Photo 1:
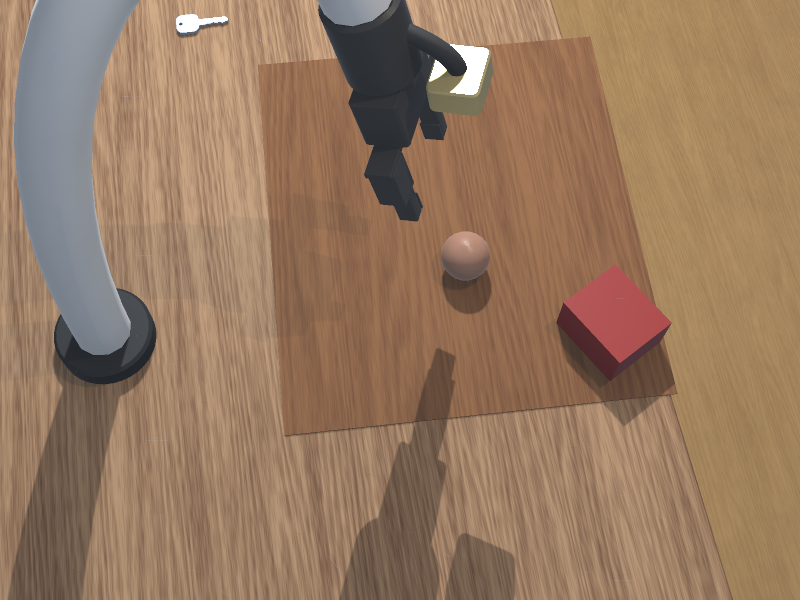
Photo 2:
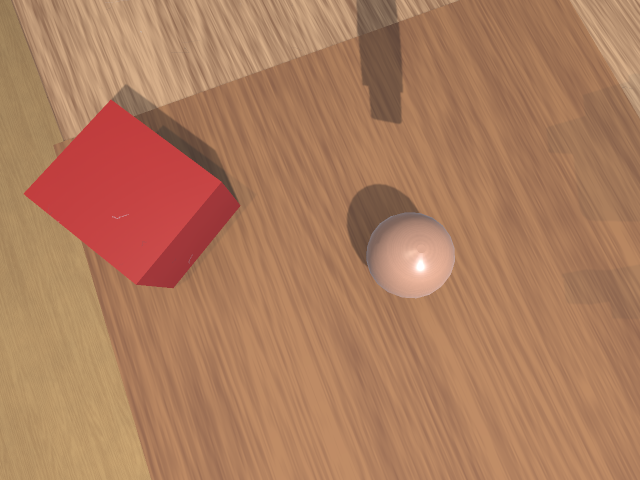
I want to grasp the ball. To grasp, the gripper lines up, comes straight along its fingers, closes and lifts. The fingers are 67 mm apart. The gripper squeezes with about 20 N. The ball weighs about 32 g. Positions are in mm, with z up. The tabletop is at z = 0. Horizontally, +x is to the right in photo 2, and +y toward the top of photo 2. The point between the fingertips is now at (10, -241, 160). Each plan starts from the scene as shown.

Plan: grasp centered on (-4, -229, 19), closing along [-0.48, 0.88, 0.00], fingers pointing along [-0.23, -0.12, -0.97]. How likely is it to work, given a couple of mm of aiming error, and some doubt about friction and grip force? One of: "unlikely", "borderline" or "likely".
unlikely

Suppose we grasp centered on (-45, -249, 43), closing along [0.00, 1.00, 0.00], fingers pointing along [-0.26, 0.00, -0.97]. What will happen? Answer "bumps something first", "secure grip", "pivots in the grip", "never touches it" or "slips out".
slips out

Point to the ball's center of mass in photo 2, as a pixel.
(409, 255)

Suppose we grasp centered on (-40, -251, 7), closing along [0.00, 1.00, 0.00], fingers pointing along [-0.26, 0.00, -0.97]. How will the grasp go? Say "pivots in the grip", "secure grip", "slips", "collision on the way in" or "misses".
secure grip

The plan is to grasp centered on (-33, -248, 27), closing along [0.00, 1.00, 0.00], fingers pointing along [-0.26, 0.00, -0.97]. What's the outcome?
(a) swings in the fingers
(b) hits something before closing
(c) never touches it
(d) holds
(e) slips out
d

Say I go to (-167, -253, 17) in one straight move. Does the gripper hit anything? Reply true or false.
true
